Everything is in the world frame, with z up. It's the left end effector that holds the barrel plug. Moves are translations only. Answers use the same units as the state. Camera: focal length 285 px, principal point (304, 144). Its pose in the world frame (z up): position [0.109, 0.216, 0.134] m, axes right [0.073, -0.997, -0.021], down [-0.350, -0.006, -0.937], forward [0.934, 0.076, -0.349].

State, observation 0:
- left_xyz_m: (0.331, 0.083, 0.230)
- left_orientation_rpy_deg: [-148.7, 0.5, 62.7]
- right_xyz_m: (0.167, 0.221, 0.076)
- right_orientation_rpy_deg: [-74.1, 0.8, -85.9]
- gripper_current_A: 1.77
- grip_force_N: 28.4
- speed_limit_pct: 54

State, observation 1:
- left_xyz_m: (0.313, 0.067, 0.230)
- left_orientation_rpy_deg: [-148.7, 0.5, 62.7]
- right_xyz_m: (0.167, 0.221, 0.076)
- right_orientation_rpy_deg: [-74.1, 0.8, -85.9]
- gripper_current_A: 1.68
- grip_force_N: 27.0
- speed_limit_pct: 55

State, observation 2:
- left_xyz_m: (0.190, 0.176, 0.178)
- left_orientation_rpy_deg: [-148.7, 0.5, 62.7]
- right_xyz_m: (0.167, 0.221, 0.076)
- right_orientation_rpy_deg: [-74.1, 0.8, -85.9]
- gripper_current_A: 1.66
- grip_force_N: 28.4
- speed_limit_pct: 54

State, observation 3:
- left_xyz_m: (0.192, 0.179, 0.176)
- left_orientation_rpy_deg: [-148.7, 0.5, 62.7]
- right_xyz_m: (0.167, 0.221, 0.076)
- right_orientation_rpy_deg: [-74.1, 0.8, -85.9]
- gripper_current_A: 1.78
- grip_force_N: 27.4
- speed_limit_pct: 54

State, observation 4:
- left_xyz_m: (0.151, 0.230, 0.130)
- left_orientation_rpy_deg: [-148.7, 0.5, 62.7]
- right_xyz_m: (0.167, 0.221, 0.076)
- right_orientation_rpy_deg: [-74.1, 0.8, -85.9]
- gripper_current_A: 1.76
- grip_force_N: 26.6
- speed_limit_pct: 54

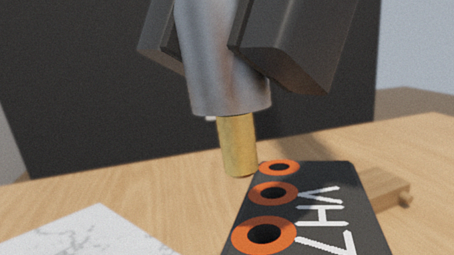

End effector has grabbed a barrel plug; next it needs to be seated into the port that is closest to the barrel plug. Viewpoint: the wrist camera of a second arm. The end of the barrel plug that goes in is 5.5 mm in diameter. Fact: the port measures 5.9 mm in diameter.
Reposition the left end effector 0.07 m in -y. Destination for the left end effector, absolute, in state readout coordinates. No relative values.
(0.151, 0.160, 0.130)
